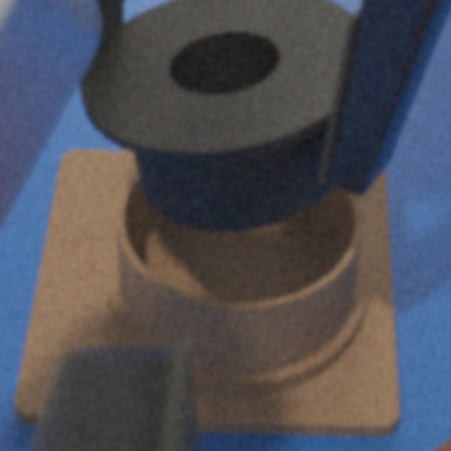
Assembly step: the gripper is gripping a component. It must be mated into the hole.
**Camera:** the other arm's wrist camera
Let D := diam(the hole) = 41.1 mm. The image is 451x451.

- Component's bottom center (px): (242, 164)
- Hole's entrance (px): (240, 215)
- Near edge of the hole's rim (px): (237, 302)
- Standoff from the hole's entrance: 12.9 mm
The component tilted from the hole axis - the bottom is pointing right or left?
Right
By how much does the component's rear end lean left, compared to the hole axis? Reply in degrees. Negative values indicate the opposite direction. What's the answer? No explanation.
9
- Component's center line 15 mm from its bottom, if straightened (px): (244, 97)
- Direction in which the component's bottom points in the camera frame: [0.11, 0.82, 0.56]
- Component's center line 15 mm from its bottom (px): (230, 93)
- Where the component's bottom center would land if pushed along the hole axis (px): (240, 217)
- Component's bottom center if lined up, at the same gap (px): (242, 161)
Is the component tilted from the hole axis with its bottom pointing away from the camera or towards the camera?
Towards
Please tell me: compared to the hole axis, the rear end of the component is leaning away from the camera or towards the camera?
Away
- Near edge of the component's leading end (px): (238, 231)
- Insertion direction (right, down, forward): [-0.06, 0.77, 0.63]
